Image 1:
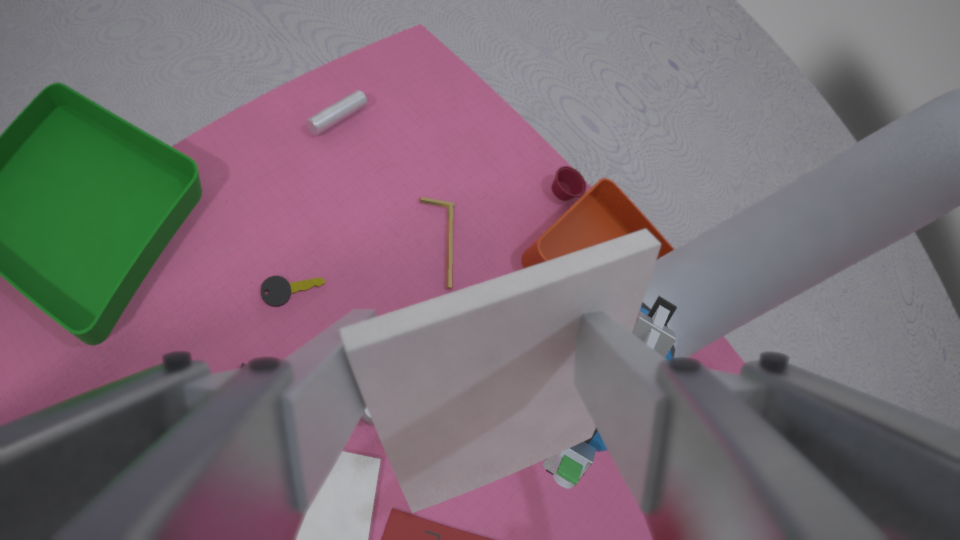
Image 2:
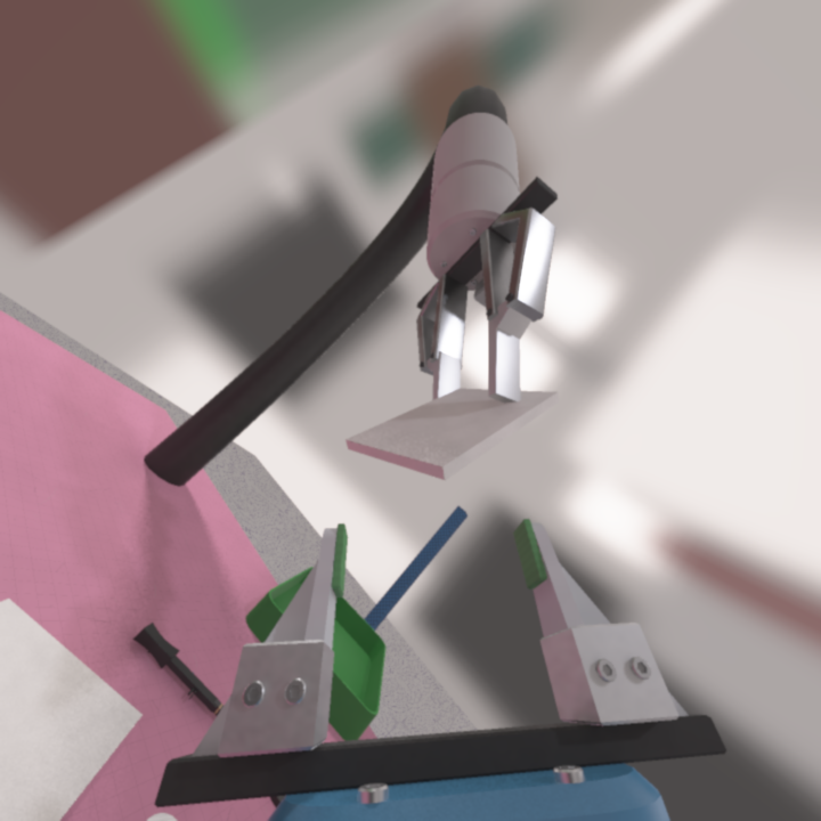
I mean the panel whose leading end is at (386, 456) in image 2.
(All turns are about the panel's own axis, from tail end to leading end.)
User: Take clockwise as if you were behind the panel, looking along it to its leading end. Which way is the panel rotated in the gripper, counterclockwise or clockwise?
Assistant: Counterclockwise
